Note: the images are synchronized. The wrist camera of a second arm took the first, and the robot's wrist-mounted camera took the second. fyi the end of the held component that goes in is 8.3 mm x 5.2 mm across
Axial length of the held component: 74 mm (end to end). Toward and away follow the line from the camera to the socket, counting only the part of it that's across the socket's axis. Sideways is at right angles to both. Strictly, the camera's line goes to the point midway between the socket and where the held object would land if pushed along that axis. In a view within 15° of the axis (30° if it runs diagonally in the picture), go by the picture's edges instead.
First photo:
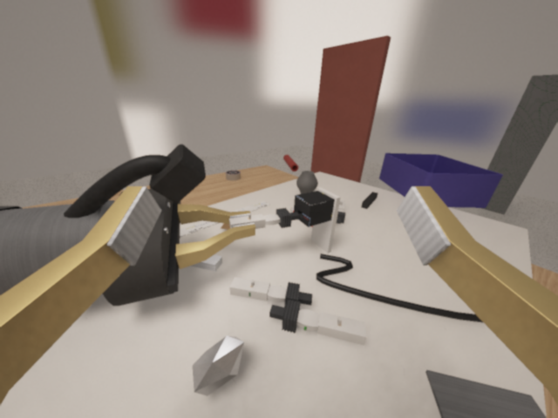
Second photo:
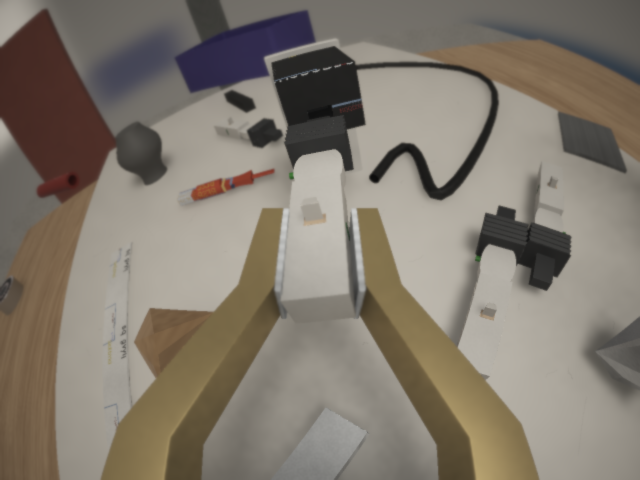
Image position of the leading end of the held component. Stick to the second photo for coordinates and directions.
[319, 123]
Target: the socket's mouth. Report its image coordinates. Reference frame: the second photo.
[321, 115]
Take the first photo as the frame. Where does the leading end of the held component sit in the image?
[298, 215]
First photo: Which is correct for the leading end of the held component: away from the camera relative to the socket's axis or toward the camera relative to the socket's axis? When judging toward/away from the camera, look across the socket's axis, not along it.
Away
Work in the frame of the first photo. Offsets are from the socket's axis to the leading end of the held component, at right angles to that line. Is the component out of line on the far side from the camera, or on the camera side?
On the far side from the camera, 2.6 mm.
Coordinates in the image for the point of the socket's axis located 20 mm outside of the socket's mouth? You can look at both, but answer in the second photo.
[332, 139]
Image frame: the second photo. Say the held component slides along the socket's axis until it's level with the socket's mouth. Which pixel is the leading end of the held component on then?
[319, 122]
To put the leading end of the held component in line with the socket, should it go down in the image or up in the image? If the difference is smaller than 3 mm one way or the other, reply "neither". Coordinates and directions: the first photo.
neither
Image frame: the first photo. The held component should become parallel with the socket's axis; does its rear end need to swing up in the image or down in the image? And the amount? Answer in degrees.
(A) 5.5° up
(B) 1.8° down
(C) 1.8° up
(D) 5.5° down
D
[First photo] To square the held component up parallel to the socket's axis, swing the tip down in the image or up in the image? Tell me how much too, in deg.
Up, 5.5°
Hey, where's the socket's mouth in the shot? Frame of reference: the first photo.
[300, 213]
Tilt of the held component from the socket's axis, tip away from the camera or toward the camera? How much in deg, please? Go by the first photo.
Toward, 8.6°
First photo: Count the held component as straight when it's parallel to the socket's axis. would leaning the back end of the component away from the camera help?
no
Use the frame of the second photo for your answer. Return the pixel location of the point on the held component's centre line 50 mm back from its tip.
[319, 220]
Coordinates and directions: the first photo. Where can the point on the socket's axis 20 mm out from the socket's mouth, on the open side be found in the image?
[284, 217]
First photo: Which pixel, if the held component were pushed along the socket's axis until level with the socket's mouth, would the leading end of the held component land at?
[299, 215]
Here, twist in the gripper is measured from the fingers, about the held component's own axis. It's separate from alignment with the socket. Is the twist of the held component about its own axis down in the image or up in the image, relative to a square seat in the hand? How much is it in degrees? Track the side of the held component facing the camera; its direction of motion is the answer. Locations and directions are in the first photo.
Up, 12.7°
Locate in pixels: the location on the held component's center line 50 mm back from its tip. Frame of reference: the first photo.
[253, 222]
